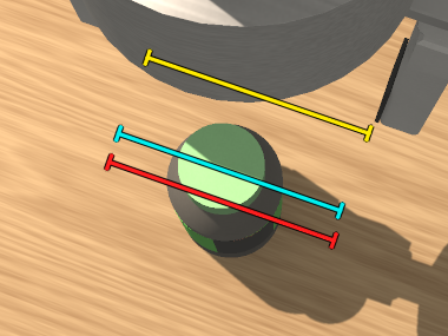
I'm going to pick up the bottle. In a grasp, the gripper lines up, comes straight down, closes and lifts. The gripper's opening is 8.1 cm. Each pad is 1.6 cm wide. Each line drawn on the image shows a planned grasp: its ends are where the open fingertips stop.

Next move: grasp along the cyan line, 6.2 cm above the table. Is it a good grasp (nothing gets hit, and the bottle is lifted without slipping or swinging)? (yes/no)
yes
